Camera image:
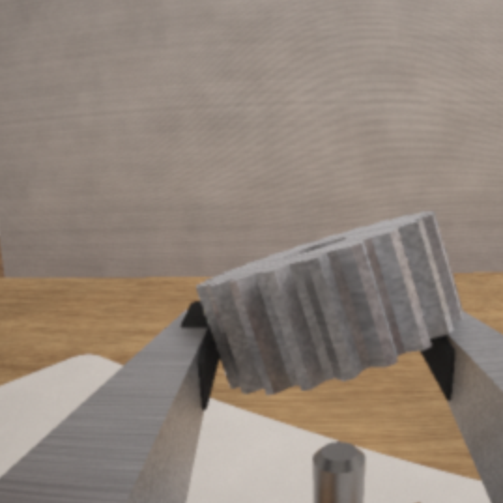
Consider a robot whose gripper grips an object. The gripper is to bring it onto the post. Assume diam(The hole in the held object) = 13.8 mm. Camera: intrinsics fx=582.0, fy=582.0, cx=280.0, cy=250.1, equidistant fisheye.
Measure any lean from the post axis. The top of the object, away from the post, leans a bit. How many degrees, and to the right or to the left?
17° to the left
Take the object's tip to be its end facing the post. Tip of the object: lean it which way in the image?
Left
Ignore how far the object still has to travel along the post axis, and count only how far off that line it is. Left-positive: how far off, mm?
-1 mm
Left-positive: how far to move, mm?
1 mm
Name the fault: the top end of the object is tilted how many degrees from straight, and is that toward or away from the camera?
9 degrees away from the camera
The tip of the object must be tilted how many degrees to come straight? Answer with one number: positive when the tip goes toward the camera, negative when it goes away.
-9°
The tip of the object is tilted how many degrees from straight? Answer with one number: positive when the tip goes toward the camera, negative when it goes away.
+9°
